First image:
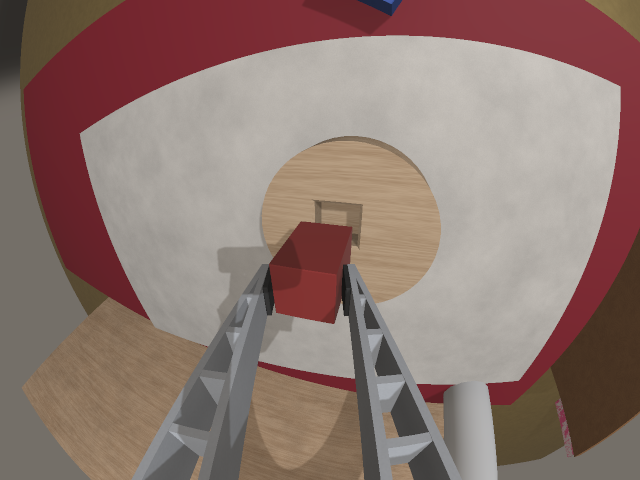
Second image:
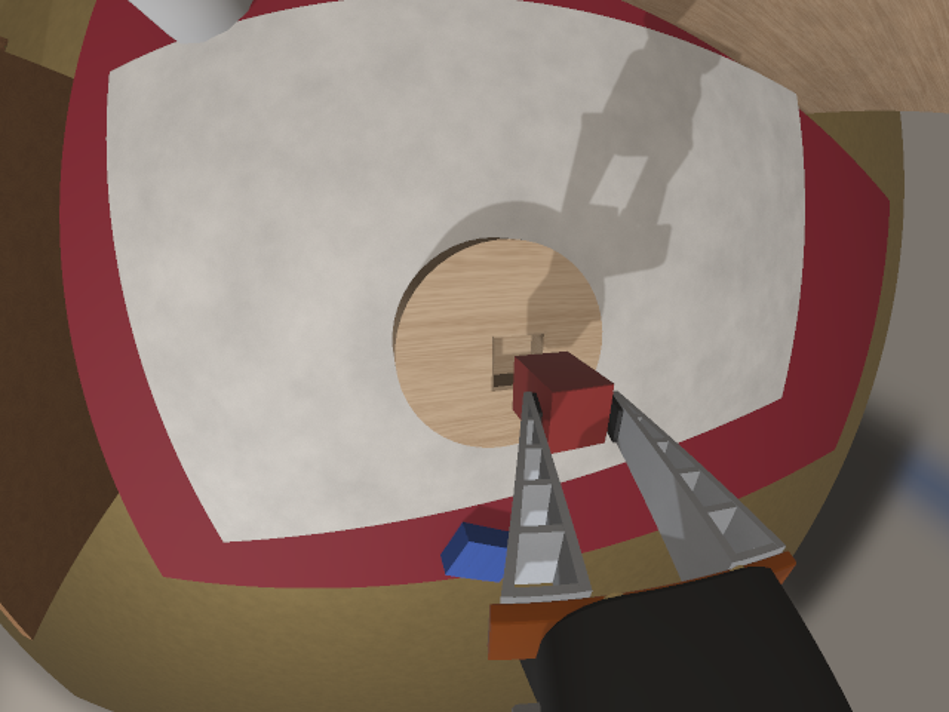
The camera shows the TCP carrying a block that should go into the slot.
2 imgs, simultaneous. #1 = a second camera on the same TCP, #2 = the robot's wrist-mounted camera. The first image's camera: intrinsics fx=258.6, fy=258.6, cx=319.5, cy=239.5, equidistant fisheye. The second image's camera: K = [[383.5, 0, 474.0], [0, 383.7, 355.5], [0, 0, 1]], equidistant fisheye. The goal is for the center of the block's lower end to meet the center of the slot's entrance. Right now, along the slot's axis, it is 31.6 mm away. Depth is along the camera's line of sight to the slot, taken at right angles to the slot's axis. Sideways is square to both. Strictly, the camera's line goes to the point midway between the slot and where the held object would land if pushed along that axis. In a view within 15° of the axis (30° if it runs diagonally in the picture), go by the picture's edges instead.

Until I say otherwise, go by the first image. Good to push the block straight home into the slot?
Yes. It's lined up and straight, so guide it straight in.

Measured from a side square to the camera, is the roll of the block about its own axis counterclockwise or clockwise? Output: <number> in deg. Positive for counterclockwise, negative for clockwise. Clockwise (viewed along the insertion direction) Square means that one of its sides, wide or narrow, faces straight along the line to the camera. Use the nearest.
21
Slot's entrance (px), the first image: [336, 225]
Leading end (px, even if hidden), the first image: [326, 246]
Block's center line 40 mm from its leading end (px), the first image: [308, 284]
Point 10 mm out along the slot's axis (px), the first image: [333, 231]
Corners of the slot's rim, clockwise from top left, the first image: [313, 202], [359, 206], [356, 247], [314, 242]
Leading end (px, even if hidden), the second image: [539, 380]
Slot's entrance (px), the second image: [520, 361]
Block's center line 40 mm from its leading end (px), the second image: [572, 411]
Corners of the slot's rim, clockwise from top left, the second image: [495, 338], [545, 334], [542, 382], [494, 388]
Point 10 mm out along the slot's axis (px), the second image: [525, 367]
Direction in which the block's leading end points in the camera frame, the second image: [-0.25, -0.32, 0.91]
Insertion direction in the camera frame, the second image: [-0.25, -0.32, 0.91]
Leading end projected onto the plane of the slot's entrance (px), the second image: [520, 361]
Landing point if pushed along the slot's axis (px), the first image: [335, 225]

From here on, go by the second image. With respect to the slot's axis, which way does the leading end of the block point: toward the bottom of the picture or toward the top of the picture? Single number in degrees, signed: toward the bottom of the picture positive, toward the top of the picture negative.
0
